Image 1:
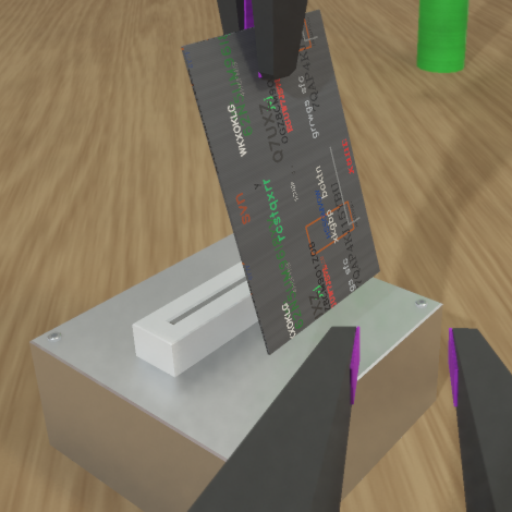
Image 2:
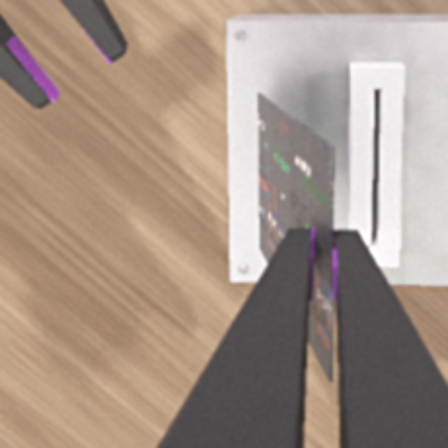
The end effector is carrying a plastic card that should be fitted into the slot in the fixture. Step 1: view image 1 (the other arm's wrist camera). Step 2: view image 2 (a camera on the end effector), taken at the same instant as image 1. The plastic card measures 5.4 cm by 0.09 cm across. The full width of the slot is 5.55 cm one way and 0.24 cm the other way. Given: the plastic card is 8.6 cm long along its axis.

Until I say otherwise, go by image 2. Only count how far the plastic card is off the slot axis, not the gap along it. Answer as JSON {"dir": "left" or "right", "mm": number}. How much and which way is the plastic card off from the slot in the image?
{"dir": "left", "mm": 39.6}
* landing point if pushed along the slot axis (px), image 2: [260, 167]
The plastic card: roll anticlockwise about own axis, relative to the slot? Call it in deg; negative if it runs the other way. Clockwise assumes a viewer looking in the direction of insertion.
0
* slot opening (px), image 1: [235, 283]
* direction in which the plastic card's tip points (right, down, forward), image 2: [-0.23, -0.14, 0.96]
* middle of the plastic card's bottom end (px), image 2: [259, 171]
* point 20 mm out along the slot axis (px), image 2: [380, 186]
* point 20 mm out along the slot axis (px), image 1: [231, 229]
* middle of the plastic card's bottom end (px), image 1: [329, 309]
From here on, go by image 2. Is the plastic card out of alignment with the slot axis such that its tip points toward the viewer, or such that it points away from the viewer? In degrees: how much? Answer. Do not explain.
away, 1 deg
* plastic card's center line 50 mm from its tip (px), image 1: [289, 152]
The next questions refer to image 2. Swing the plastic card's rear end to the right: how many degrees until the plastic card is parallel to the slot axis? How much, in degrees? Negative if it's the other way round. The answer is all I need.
-16
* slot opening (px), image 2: [376, 169]
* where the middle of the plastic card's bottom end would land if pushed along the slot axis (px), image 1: [329, 325]
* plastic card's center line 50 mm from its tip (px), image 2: [293, 217]
